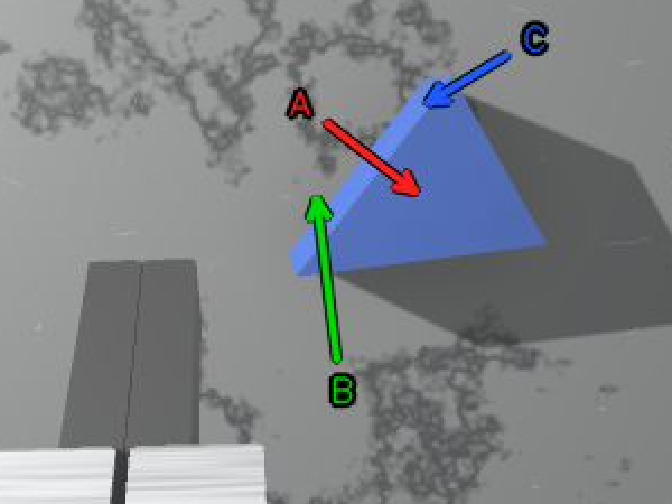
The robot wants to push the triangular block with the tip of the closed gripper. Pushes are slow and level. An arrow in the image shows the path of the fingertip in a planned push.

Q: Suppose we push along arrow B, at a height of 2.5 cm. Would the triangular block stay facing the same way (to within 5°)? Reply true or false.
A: false
